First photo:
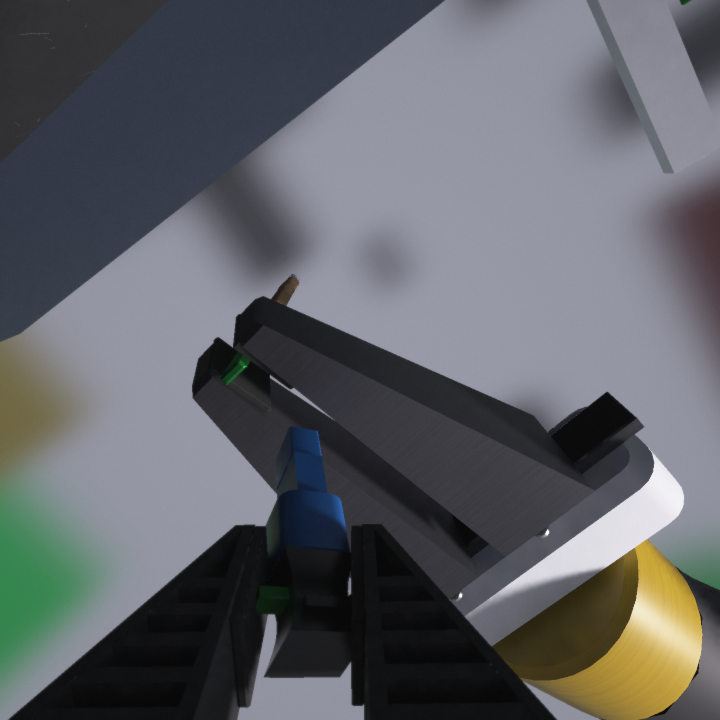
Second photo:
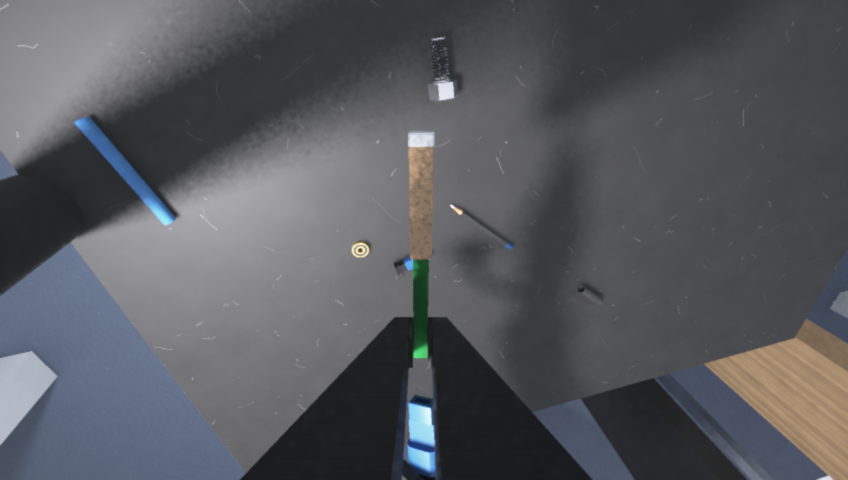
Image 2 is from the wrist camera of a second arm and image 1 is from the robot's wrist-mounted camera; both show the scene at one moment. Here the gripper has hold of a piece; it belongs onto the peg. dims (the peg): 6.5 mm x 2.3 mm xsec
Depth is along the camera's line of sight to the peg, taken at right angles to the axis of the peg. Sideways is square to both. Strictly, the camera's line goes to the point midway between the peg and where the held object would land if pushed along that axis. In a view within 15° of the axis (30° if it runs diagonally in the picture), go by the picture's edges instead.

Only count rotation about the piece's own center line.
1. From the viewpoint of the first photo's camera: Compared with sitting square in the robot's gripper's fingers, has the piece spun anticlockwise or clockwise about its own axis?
Clockwise
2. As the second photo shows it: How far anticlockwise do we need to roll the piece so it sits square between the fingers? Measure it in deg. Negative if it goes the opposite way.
-21
